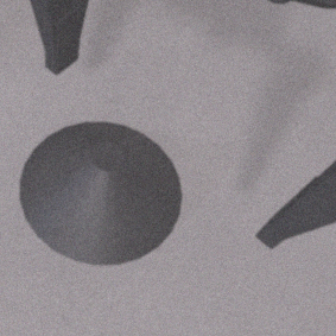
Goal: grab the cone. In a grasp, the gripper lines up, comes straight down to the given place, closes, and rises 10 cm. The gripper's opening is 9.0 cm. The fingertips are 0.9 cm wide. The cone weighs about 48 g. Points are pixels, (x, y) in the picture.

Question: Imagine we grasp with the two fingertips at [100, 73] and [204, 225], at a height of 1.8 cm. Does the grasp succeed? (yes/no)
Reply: no
